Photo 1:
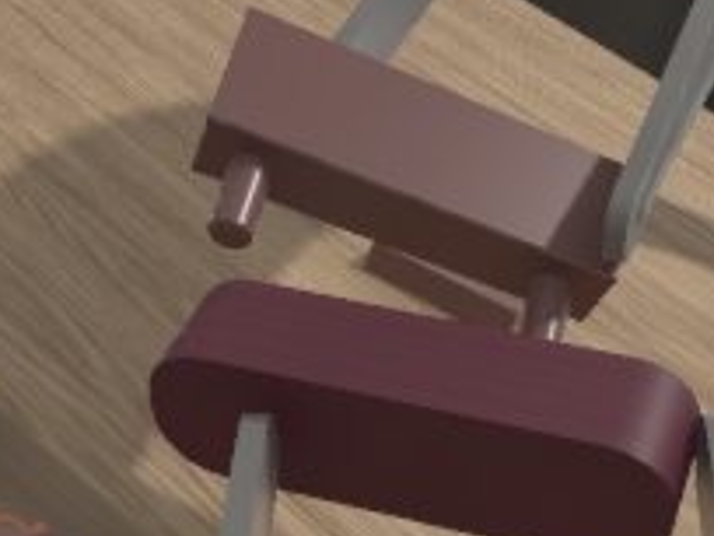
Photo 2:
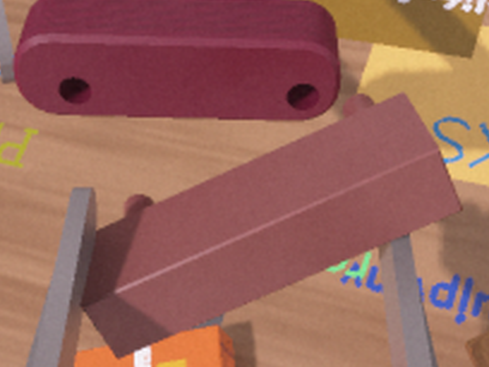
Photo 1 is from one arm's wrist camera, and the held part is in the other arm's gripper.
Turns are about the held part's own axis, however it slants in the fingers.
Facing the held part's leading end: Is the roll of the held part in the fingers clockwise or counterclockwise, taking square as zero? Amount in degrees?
clockwise, 25.6°

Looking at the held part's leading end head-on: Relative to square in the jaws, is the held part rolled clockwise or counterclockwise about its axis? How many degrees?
clockwise, 25.6°

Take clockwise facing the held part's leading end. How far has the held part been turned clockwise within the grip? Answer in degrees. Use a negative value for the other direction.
25.6
